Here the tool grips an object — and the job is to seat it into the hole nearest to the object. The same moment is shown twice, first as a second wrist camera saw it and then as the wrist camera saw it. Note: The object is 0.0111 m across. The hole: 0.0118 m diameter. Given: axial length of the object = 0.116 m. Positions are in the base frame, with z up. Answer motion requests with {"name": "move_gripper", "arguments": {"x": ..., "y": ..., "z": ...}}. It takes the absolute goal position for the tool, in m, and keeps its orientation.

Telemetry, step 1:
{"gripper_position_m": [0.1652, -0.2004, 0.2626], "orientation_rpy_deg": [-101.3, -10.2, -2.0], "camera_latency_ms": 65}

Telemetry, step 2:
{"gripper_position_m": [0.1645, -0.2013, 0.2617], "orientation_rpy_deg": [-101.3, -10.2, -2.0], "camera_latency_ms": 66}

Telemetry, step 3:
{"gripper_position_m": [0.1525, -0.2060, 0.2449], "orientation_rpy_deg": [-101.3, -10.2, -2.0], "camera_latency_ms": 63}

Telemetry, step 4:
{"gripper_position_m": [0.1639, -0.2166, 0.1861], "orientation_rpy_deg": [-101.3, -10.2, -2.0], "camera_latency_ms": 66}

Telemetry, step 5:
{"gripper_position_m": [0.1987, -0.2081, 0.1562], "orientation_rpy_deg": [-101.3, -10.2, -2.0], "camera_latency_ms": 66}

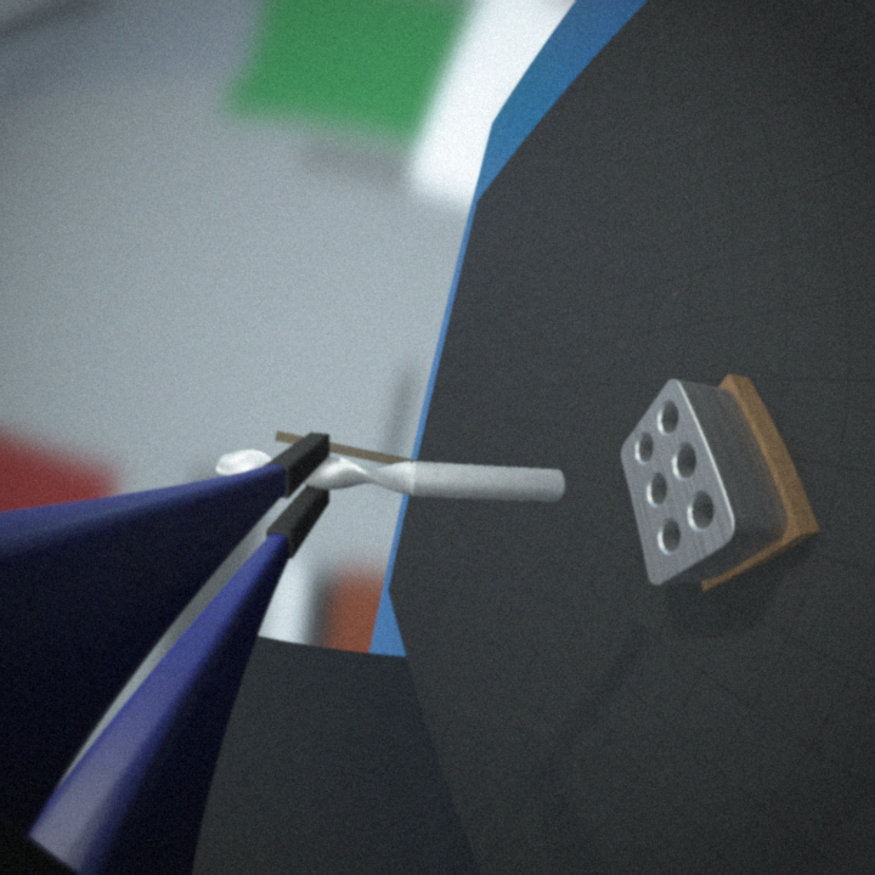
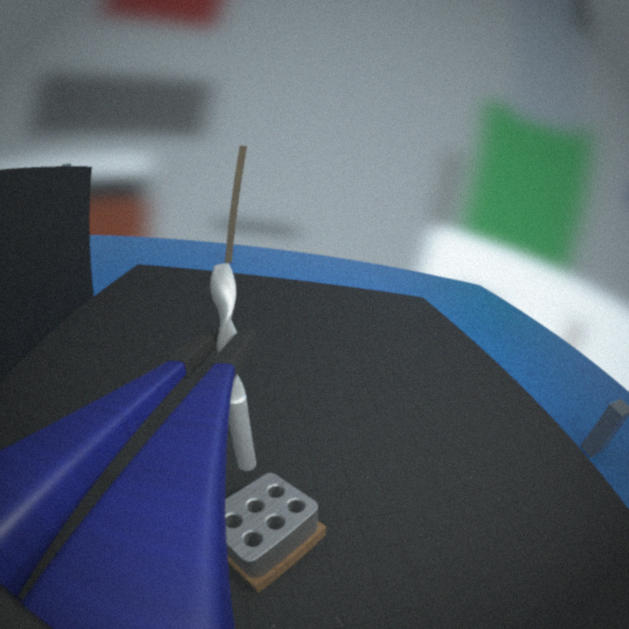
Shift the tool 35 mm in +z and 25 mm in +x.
{"name": "move_gripper", "arguments": {"x": 0.2237, "y": -0.2081, "z": 0.1912}}

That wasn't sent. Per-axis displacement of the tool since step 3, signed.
[0.0462, -0.0021, -0.0887]
